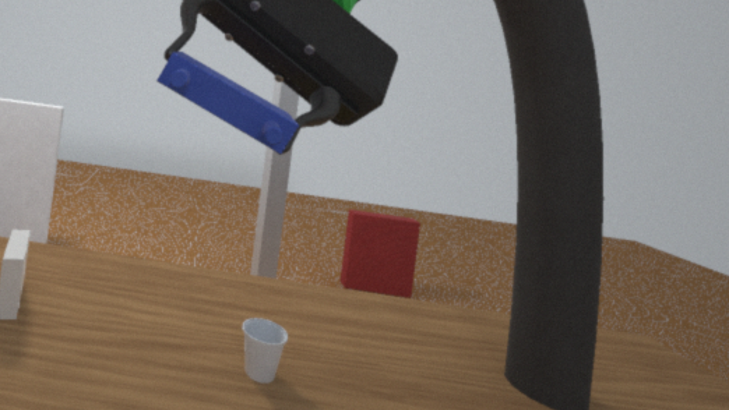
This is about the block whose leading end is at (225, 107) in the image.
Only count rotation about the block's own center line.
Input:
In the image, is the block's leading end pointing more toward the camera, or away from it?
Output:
Toward
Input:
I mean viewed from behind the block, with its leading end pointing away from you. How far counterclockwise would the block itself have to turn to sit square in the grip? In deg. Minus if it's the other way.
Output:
10
